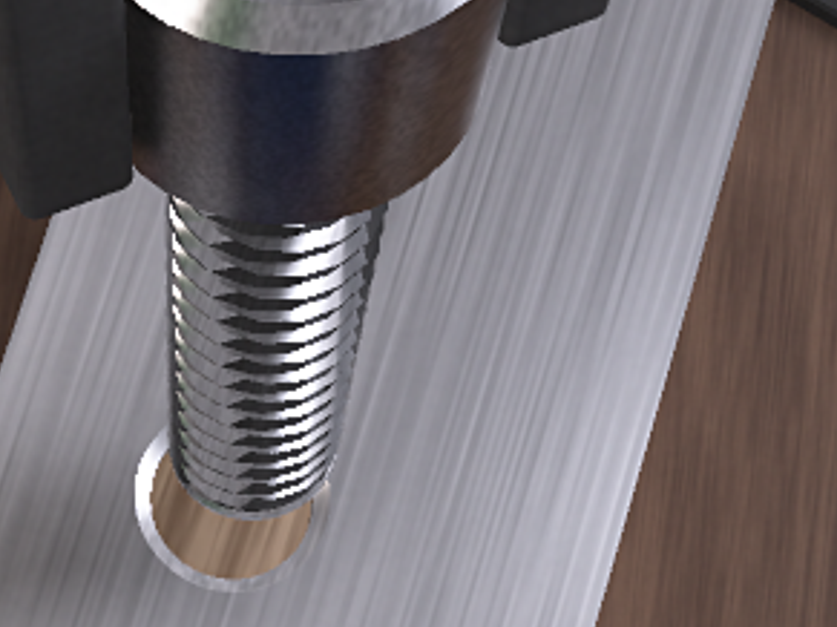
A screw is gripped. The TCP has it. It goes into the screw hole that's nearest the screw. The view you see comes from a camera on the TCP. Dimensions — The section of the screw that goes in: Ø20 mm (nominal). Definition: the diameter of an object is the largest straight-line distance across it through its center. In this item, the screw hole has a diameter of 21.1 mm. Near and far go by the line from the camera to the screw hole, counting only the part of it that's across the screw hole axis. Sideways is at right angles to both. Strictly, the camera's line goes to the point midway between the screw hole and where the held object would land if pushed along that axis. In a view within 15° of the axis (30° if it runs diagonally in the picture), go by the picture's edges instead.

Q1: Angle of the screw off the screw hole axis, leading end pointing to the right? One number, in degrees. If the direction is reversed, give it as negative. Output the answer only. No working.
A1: 10

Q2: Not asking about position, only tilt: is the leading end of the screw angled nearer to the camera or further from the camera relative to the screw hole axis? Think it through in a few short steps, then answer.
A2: Leading end at (252, 449)
50 mm back along its center line: (282, 122)
If it were straight, that would be at (346, 226)
The difference has a component of 79.8 px further from the camera
At about 11.39 px/mm, that's 79.8 / 11.39 = 7.0 mm
Its tail end leans asin(7.0 / 50) = 8° that way, so its leading end points nearer to the camera
Final answer: Nearer

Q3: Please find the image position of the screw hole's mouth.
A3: (232, 496)

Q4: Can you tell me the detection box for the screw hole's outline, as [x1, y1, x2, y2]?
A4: [150, 417, 314, 576]

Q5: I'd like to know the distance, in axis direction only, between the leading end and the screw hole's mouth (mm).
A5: 15.8

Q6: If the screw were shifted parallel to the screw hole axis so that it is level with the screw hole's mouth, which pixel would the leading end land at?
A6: (233, 494)
